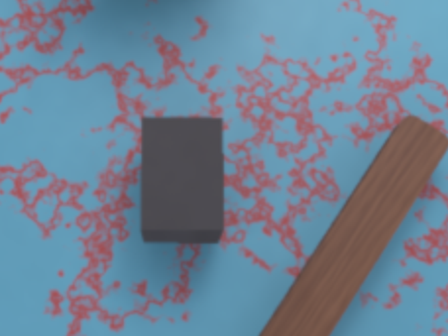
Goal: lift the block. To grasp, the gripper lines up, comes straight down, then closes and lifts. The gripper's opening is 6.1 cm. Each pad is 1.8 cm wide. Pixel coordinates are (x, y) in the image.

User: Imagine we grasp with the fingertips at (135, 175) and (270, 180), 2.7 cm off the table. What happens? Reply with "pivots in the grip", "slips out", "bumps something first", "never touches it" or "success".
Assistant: success
